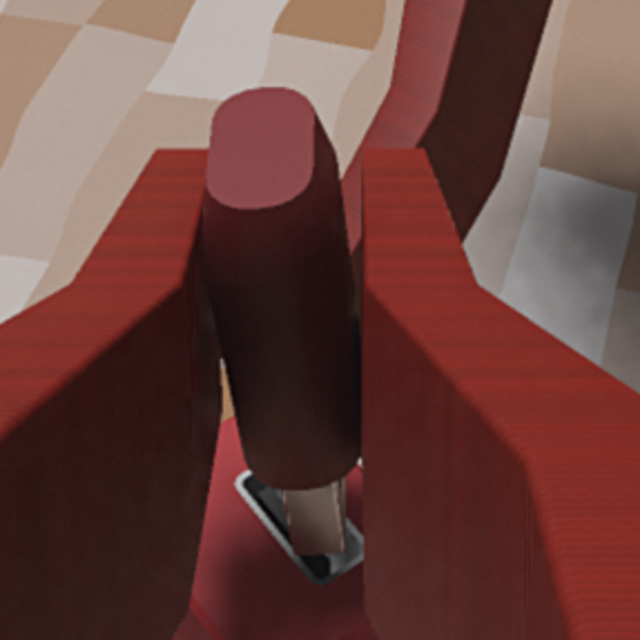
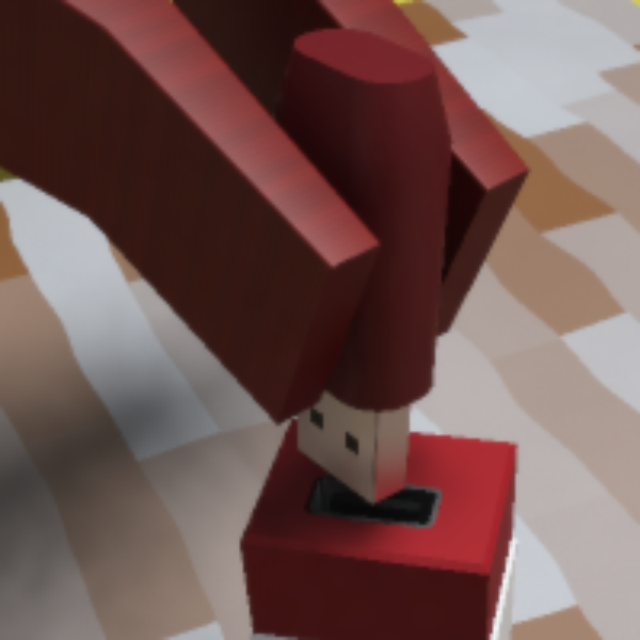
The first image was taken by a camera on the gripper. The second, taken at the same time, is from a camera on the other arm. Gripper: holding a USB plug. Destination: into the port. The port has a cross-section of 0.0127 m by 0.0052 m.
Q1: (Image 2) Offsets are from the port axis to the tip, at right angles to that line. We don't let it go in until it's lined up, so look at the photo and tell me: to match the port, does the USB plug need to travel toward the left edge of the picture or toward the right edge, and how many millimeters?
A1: Toward the right edge, 2.2 mm
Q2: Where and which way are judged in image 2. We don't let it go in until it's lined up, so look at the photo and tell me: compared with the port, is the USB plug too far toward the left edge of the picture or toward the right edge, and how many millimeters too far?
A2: Toward the left edge, 2.2 mm
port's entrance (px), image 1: (301, 515)
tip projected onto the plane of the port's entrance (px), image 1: (321, 527)
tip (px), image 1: (320, 495)
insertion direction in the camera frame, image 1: [0.00, 0.81, 0.59]
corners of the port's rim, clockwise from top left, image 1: (238, 482), (285, 453), (366, 550), (319, 582)
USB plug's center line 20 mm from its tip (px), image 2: (355, 293)
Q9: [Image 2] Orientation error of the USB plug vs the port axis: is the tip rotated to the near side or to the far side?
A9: near side
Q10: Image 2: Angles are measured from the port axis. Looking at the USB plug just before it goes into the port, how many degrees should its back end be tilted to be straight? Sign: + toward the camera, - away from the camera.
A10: +3°
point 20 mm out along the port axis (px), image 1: (297, 369)
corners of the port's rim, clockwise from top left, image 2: (320, 478), (437, 492), (428, 525), (308, 510)
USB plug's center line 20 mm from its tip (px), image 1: (294, 343)
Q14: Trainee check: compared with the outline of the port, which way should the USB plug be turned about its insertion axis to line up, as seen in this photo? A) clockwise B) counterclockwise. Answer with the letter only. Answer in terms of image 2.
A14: B
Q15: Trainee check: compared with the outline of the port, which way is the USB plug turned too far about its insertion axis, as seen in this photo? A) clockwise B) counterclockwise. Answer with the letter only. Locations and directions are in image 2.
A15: A
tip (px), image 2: (350, 468)
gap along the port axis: 4.7 mm
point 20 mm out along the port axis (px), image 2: (365, 341)
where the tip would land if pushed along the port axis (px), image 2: (352, 503)
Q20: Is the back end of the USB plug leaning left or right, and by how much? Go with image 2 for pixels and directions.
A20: Right, 4°
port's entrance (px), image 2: (373, 501)
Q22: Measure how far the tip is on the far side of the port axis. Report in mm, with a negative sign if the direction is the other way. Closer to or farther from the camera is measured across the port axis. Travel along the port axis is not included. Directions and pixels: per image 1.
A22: -1.3
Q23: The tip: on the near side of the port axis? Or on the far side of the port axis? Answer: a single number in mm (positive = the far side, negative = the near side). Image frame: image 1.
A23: -1.3
